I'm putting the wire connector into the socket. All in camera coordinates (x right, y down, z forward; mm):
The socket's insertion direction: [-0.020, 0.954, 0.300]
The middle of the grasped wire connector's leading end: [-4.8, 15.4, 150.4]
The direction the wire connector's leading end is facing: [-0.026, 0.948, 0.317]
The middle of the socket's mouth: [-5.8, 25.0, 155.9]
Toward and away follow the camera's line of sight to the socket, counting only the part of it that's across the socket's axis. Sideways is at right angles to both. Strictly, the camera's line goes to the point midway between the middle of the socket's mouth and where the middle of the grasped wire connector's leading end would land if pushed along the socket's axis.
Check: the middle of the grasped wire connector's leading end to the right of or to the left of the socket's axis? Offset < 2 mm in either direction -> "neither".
neither

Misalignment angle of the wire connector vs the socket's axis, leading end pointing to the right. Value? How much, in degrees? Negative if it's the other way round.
0

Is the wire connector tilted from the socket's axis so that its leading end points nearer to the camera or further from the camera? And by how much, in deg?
further, 1°

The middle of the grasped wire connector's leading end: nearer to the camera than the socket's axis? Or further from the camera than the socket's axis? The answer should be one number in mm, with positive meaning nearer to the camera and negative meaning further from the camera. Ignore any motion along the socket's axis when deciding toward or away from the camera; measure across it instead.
2.4
